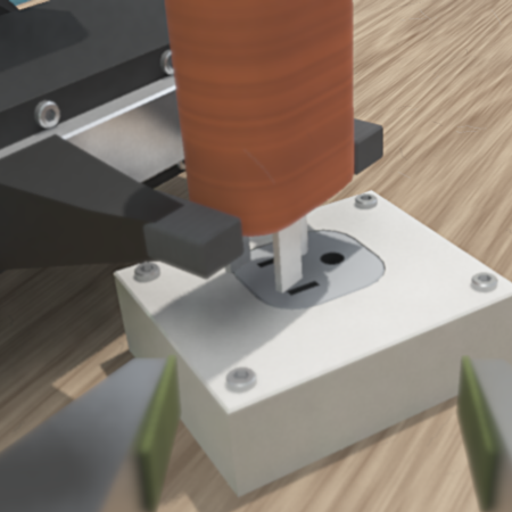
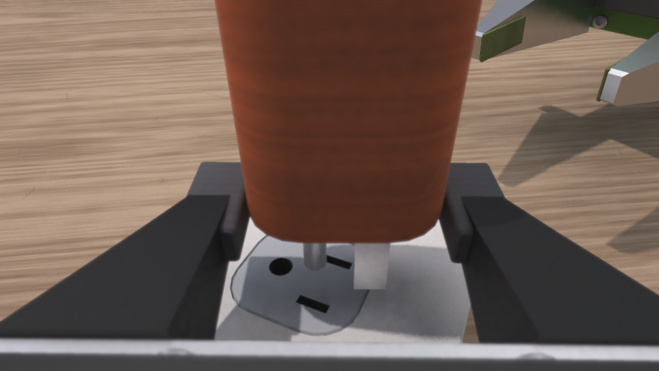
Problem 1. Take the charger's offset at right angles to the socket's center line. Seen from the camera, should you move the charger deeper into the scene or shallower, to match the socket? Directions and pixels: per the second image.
Deeper

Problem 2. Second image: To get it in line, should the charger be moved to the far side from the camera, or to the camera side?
To the far side from the camera, 1 mm.

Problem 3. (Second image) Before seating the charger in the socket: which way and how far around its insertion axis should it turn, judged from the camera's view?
clockwise 23°

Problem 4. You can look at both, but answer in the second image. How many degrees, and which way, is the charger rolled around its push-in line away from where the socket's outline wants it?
23° counterclockwise.

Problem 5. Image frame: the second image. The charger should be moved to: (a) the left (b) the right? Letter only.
a
